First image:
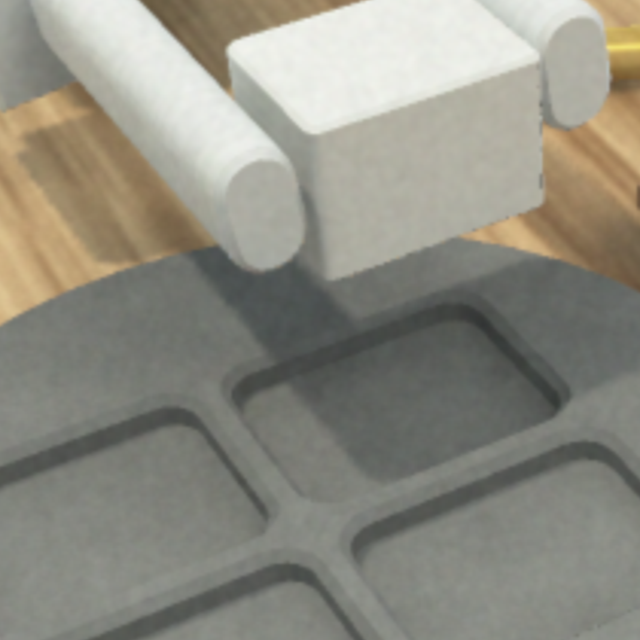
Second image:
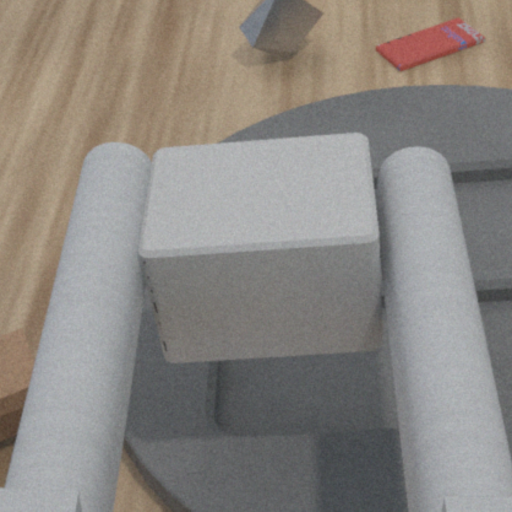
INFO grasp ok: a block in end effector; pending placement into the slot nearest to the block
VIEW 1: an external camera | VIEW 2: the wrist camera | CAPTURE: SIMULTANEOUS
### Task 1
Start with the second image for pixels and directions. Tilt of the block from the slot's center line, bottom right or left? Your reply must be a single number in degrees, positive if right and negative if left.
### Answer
0
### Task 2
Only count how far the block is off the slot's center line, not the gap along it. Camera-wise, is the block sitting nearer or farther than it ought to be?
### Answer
nearer
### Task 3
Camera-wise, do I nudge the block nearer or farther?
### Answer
farther
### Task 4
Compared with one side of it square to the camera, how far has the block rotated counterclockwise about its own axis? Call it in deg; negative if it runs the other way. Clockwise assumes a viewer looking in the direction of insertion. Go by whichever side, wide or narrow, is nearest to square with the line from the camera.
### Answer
-6
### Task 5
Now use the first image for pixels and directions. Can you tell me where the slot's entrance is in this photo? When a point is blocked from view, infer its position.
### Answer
(395, 390)
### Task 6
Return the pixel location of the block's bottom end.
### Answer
(396, 200)
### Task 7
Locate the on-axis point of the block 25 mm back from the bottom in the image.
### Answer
(383, 61)
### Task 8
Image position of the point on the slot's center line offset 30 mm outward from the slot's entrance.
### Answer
(380, 240)
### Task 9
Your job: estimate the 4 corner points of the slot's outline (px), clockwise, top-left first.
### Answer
(218, 377), (463, 287), (574, 402), (317, 505)
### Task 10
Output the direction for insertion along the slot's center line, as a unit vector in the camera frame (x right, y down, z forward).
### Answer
[0.01, 0.70, 0.72]
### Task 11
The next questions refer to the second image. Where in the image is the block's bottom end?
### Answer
(273, 300)
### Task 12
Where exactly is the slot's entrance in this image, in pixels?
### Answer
(325, 356)
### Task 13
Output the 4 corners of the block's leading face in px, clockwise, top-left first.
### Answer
(180, 257), (368, 244), (379, 350), (169, 363)
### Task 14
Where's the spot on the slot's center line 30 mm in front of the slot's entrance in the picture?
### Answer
(315, 253)
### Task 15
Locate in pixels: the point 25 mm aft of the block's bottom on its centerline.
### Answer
(259, 199)
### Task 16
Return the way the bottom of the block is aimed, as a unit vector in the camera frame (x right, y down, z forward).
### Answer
[0.10, 0.76, 0.64]
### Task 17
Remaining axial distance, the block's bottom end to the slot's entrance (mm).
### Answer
28 mm
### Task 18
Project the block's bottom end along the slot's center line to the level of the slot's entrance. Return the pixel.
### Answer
(286, 396)
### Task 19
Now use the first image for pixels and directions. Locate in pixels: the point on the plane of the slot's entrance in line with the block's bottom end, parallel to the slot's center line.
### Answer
(408, 340)
